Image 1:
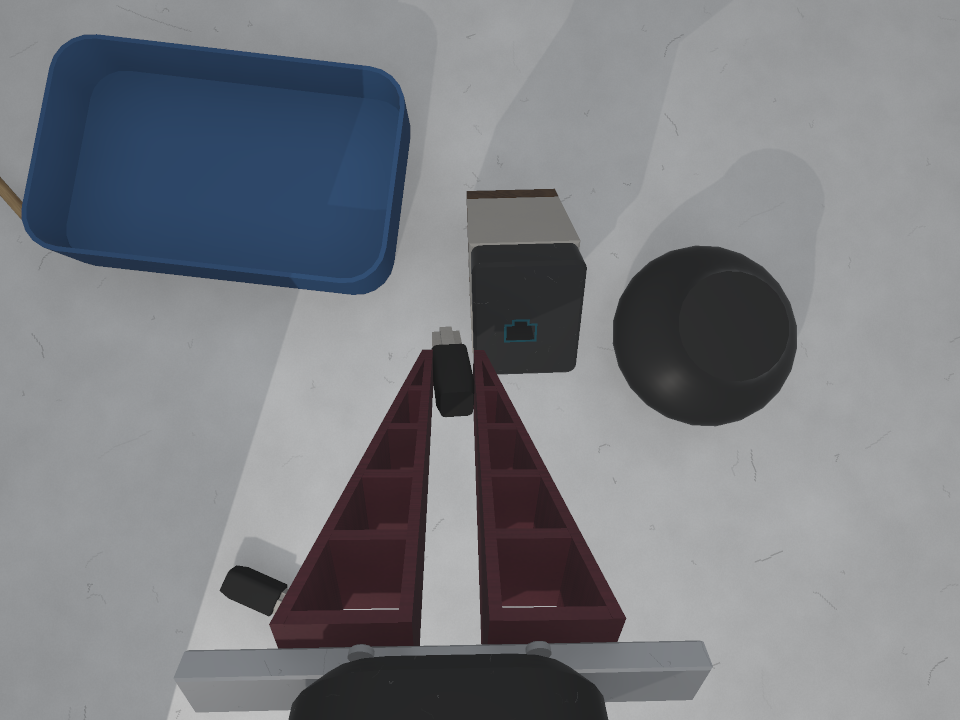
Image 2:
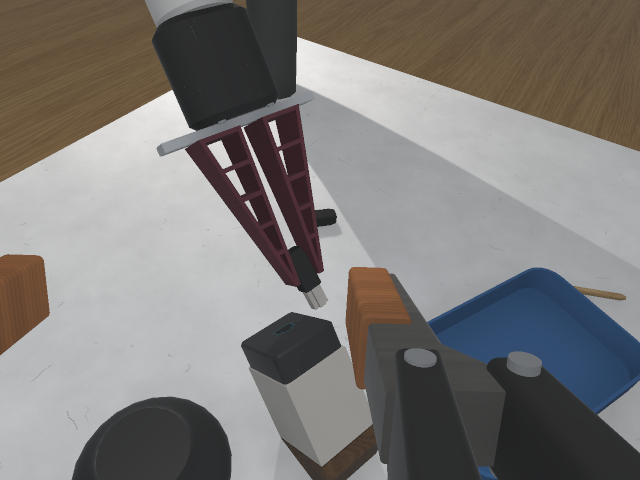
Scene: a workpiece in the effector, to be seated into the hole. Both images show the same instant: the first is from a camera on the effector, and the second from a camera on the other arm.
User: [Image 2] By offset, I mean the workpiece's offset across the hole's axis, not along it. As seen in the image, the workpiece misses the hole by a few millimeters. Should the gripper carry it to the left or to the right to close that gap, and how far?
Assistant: To the left, 29.0 mm

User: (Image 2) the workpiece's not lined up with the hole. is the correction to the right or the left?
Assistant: to the left

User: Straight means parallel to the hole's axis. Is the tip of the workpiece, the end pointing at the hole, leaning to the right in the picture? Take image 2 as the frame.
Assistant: Yes

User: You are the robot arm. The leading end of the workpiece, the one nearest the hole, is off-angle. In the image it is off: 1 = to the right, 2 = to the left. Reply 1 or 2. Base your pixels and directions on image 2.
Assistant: 1

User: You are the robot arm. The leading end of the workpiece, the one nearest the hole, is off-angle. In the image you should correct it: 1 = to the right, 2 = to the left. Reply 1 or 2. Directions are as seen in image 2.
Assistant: 2

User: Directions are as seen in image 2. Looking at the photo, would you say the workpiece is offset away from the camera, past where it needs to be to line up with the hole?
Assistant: Yes

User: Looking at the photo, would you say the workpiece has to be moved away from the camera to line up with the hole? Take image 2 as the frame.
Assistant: No

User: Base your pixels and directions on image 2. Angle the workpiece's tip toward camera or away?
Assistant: toward

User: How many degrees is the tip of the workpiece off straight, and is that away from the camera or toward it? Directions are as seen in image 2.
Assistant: 2.6°, away from the camera
